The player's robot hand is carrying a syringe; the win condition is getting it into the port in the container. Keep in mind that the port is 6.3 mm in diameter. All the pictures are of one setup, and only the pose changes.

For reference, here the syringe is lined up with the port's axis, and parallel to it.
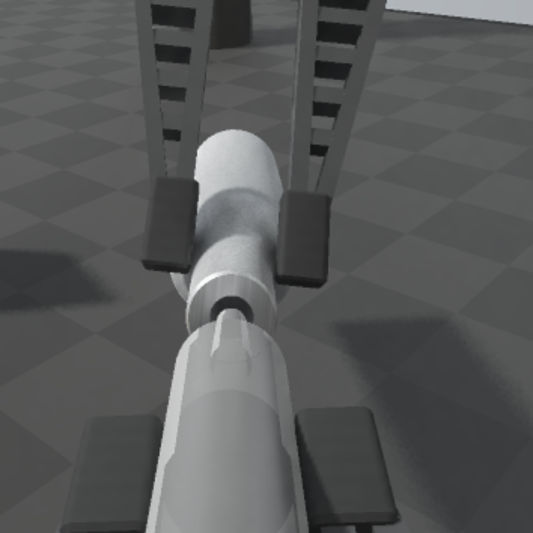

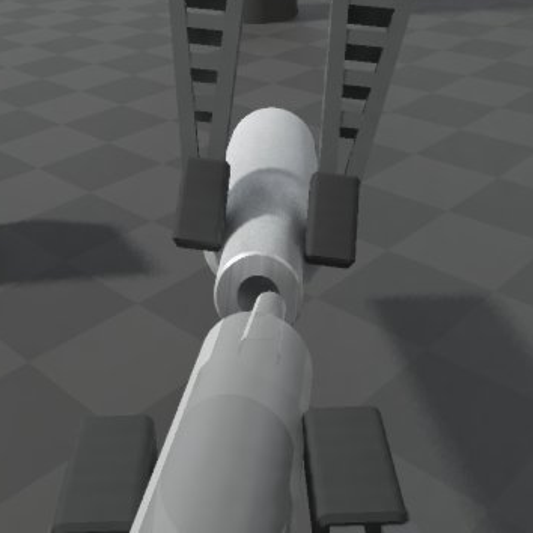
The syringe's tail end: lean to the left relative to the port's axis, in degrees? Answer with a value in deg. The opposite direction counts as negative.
5

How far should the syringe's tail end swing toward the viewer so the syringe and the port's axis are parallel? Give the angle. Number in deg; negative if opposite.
3
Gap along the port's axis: 6 mm

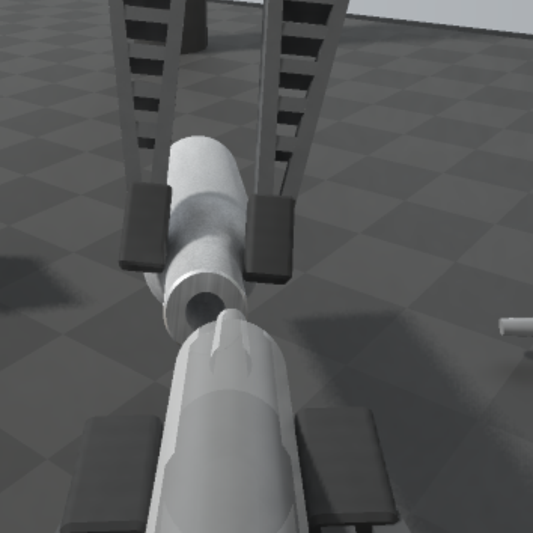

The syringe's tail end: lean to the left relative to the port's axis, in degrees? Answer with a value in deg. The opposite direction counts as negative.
3
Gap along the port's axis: 12 mm

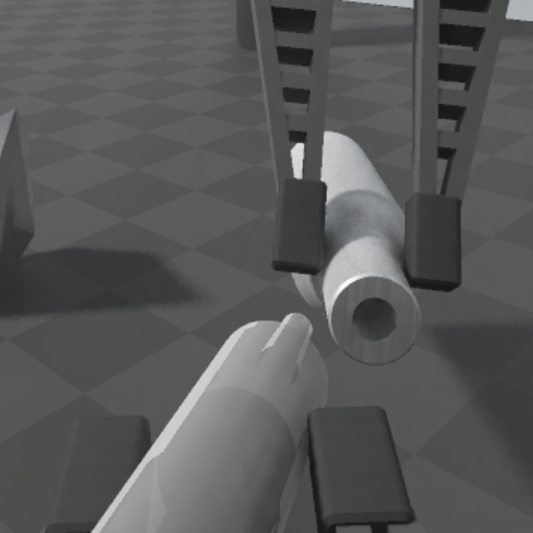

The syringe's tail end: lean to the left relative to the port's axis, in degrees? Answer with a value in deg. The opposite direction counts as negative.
11

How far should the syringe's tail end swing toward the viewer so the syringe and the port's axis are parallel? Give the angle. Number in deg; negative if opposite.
-3
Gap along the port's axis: 4 mm

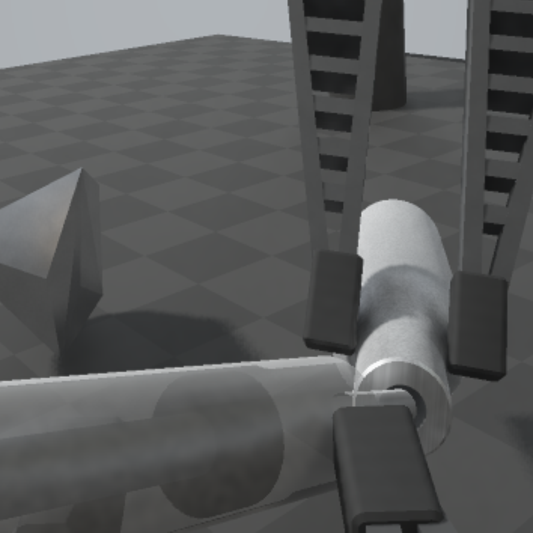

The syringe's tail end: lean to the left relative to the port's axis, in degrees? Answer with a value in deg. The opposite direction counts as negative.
29

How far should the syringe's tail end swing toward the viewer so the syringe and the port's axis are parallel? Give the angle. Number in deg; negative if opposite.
-14
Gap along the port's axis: 4 mm
